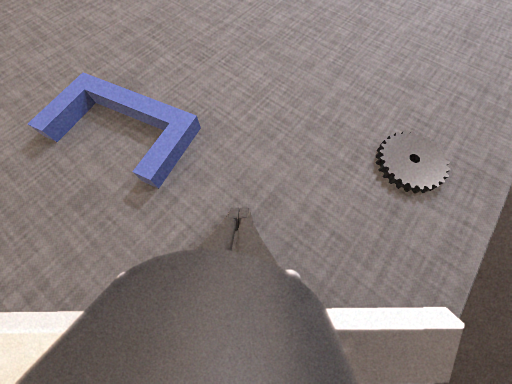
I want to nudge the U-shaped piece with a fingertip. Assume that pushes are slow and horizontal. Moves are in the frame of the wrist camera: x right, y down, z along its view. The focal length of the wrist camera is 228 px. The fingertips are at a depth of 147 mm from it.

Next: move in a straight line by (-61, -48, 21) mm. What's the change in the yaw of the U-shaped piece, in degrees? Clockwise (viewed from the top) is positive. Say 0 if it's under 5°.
0

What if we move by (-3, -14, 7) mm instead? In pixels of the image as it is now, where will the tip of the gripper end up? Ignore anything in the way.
(236, 192)

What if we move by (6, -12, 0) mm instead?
(248, 194)

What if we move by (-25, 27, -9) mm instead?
(198, 259)

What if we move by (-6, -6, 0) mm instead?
(230, 204)

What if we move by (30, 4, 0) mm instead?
(286, 220)

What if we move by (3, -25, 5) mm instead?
(244, 175)
